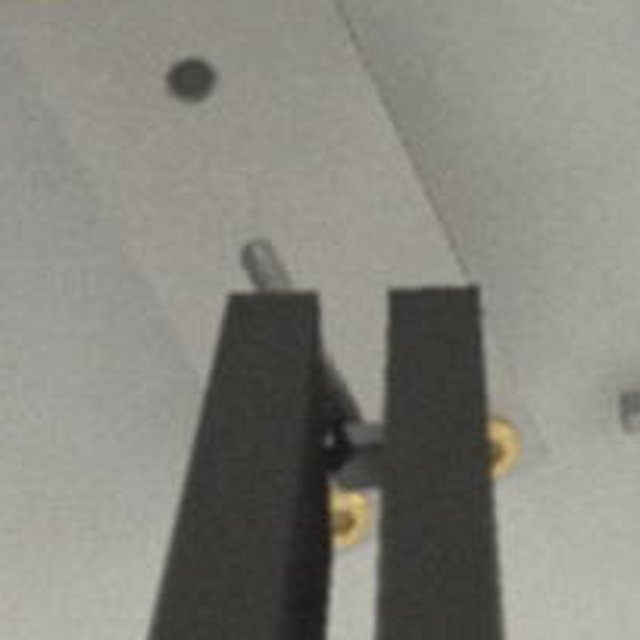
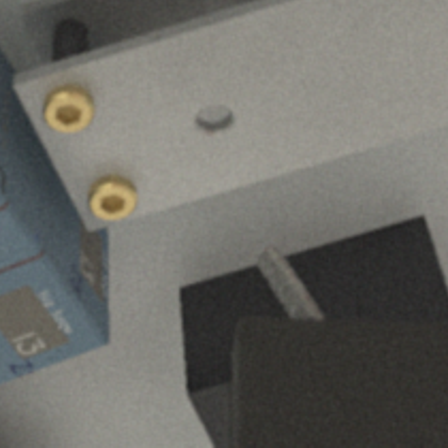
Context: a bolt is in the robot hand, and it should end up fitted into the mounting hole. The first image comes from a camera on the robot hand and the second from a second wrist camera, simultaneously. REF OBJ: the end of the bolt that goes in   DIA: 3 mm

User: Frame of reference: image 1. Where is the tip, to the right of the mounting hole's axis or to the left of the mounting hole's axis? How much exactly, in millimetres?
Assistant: 2.5 mm right
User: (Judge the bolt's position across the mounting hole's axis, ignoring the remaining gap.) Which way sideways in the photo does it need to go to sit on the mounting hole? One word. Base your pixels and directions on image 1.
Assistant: left
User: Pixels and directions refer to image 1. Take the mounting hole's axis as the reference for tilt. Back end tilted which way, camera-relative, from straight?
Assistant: Away from the camera.
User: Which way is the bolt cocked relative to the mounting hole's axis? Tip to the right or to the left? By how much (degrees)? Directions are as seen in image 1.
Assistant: 10 degrees left
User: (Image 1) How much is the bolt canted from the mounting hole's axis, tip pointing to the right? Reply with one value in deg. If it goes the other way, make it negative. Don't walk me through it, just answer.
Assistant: -10
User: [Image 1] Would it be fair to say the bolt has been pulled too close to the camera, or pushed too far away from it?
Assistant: pushed
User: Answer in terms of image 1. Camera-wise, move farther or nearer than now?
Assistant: Nearer
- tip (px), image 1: (255,251)
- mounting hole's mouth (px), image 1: (192,83)
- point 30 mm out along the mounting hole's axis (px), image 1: (217,224)
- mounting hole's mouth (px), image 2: (214,120)
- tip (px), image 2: (268,256)
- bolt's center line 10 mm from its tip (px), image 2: (300,307)
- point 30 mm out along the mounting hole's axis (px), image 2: (235,290)
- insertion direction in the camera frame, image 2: [-0.09, -0.51, 0.86]
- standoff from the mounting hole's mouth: 27.8 mm
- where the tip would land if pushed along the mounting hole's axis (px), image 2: (244,103)
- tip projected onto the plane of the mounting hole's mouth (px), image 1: (226,118)
